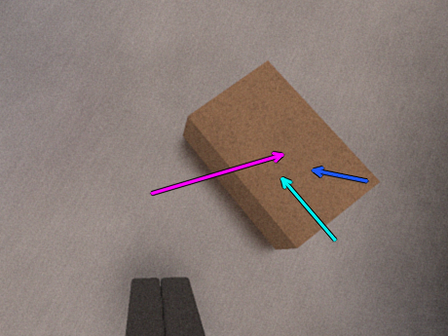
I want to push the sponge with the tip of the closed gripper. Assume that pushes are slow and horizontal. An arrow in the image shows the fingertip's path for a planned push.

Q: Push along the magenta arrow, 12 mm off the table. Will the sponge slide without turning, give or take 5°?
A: Yes
